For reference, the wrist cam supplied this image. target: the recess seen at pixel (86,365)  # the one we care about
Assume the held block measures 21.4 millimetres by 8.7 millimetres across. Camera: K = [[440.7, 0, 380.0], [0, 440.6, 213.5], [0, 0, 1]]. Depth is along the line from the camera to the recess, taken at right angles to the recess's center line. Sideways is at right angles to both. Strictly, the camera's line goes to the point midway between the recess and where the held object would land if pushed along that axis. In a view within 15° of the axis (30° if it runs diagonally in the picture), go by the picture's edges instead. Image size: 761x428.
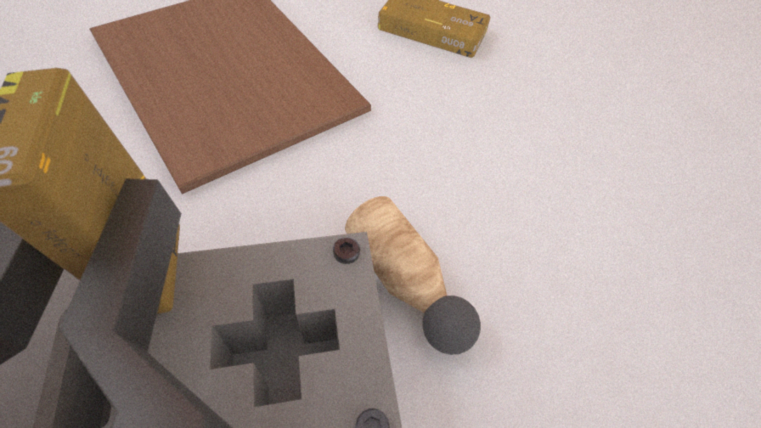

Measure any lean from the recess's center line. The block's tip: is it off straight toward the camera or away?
Toward, by 2.6°.
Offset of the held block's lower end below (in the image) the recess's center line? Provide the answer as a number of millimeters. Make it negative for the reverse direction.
-20.7
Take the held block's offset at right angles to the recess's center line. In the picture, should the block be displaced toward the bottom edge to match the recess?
Yes
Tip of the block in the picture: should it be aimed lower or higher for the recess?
lower
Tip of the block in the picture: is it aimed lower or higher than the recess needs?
higher
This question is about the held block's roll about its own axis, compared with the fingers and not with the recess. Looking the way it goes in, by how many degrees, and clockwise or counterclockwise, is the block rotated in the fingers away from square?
It's rotated 11.9° counterclockwise away from square.
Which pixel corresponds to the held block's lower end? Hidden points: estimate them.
(157, 269)
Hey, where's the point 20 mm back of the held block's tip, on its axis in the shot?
(108, 217)
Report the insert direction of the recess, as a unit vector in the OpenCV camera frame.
[-0.06, 0.56, 0.83]
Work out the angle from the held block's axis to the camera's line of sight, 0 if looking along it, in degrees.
37.1
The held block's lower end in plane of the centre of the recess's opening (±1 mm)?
Yes
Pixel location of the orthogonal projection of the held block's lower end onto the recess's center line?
(85, 364)
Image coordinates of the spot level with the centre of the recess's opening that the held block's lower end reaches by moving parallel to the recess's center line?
(158, 269)
